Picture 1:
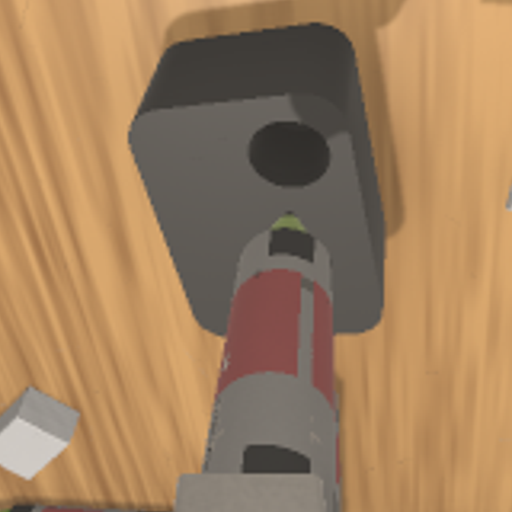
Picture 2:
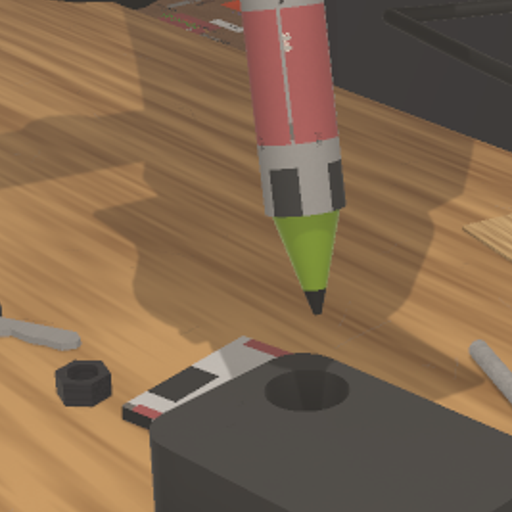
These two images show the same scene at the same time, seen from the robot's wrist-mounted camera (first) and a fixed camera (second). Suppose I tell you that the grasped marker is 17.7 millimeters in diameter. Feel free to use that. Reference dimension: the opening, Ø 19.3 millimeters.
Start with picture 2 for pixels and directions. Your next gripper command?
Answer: Tilt the grasped marker's back end 5° right and 15° to the near side, pivoting on its leading end. Shift the grasped marker 2.8 mm left. Then guide it straight in.
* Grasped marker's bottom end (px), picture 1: (289, 214)
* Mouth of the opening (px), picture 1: (288, 155)
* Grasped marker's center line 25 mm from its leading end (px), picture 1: (285, 273)
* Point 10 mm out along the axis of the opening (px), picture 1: (284, 182)
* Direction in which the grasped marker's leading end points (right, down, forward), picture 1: [0.11, -0.38, 0.92]
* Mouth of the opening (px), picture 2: (307, 390)
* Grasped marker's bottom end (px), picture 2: (317, 314)
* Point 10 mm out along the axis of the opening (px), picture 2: (305, 350)
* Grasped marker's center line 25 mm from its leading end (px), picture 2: (304, 201)
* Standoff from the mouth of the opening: 19.0 mm
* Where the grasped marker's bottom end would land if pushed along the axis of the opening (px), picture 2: (319, 389)
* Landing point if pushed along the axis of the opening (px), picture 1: (298, 161)

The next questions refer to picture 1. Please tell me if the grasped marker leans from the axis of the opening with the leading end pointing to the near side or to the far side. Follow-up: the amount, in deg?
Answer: 15° to the far side

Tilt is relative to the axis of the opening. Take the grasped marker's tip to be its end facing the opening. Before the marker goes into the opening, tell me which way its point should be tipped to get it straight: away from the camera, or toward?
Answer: Toward
